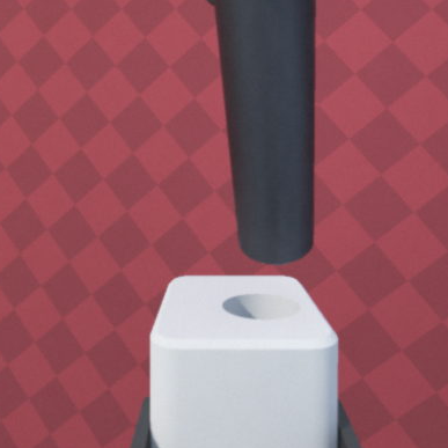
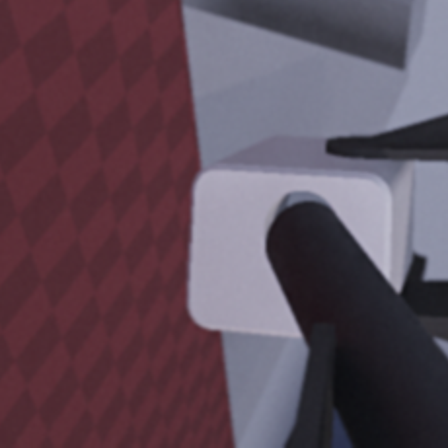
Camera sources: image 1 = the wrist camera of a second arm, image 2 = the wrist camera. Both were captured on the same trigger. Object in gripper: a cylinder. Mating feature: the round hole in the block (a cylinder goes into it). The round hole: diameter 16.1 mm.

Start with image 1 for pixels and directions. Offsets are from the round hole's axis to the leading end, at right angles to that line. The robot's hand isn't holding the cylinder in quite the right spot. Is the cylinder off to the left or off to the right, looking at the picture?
It's off to the right.

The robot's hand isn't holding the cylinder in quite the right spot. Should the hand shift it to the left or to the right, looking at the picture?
It should shift it to the left.

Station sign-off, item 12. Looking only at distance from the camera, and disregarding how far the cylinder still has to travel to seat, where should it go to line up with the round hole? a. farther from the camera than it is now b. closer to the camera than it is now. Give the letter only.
a

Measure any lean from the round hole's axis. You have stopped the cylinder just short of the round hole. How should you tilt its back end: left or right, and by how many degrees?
Right, 3°

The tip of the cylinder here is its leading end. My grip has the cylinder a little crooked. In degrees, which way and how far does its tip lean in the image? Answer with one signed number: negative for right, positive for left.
-3°

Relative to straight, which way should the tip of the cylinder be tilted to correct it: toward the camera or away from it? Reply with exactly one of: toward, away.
toward

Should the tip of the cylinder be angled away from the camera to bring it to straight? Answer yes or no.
no
